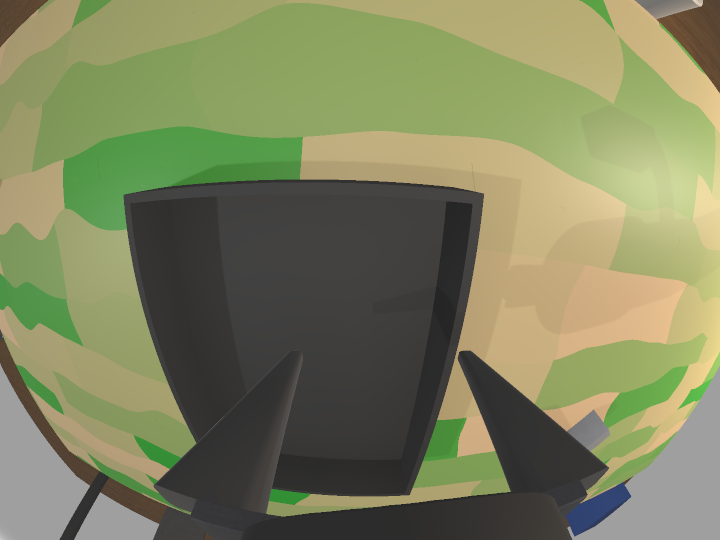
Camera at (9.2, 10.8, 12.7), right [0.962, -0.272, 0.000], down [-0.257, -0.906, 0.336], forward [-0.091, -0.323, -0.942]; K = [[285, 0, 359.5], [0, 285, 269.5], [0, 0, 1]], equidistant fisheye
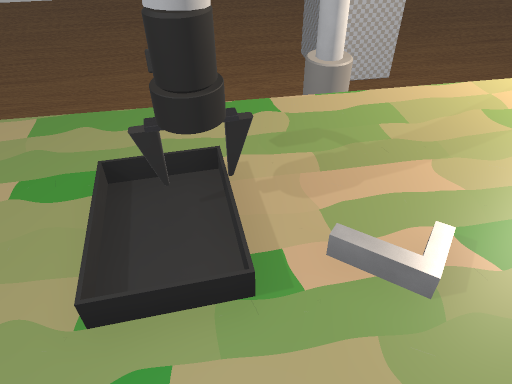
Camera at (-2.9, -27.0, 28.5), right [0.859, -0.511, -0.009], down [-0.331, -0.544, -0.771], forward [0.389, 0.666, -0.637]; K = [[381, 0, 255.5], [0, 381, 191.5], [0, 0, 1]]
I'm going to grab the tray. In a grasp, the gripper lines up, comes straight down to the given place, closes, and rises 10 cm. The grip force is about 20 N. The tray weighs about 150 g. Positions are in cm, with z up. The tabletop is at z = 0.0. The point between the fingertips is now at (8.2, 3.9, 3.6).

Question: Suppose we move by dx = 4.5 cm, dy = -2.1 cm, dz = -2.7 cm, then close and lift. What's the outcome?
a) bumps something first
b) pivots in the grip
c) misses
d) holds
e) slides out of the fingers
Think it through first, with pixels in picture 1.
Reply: Open fingertips: (413, 335) and (523, 330)
Their height above the table: 1.0 cm
Way in: clear.
The fingers overlap it by 2.4 cm from their tips.
Width at the pads: 0.4 cm
Once gripped, the pads press on it about 5° from head-on.
Weight: about 150 g
Center of mass: (300, 373), 7.5 cm horizontally from the middle of where it's gripped
The pads can hold that.
Answer: d

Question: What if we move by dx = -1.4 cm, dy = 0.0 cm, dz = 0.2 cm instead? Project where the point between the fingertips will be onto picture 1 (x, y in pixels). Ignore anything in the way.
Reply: (347, 368)

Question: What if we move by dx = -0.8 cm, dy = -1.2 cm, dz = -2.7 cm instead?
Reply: (368, 347)

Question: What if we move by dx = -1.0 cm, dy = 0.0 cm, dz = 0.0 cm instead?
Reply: (358, 363)

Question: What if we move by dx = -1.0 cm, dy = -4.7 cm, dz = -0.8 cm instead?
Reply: (382, 419)

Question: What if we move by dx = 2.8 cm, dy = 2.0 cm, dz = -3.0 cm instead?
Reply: (427, 268)

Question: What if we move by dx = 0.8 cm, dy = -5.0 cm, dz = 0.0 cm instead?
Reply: (421, 427)
